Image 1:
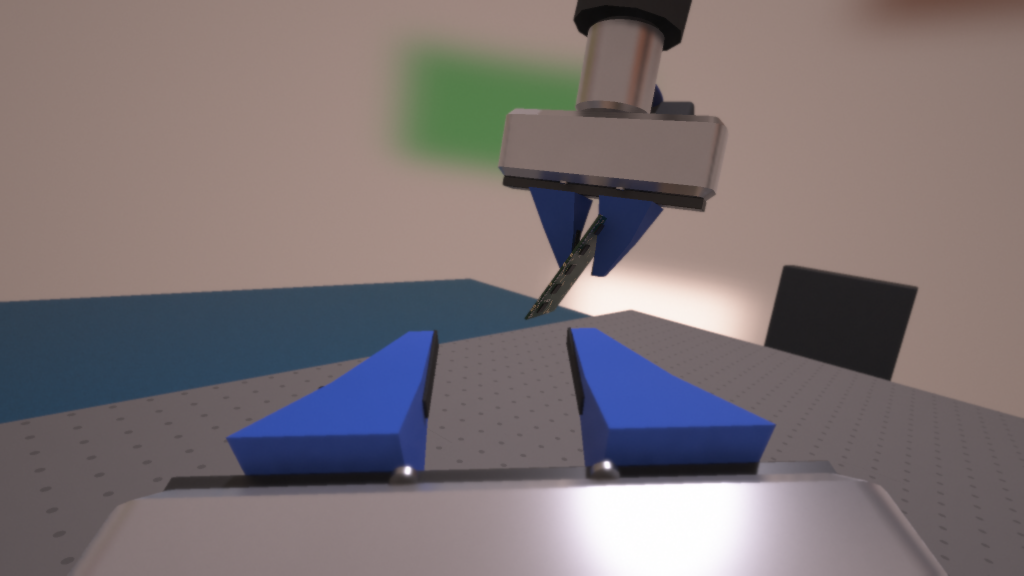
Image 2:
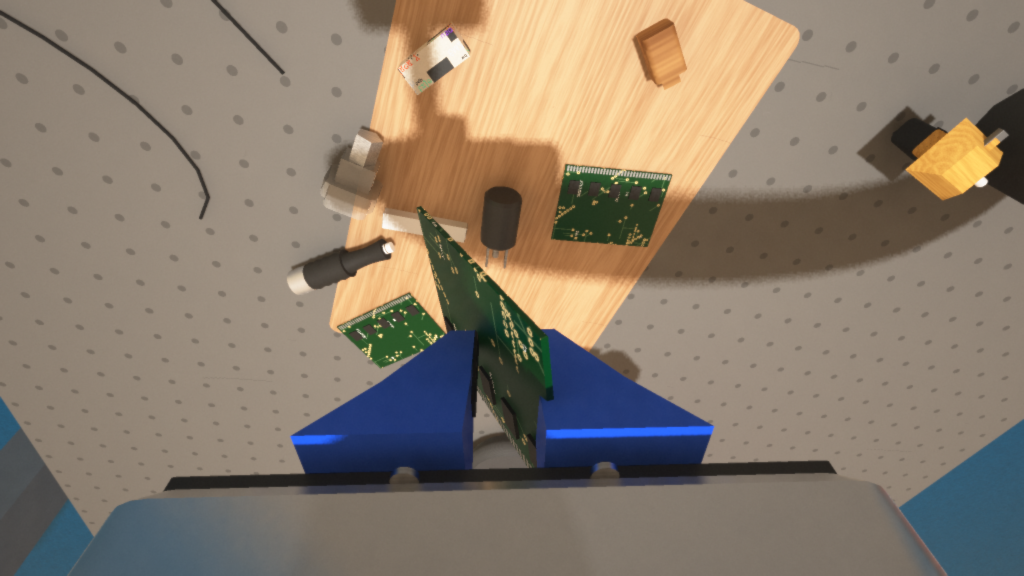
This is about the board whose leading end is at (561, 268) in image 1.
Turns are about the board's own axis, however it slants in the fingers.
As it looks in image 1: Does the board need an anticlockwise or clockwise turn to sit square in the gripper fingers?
Anticlockwise

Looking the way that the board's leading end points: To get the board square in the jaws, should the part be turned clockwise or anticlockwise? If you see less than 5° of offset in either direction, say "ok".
Clockwise

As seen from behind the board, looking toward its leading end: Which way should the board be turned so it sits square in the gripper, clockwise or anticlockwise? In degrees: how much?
26° clockwise

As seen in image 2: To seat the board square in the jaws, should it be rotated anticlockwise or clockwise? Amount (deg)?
26° clockwise
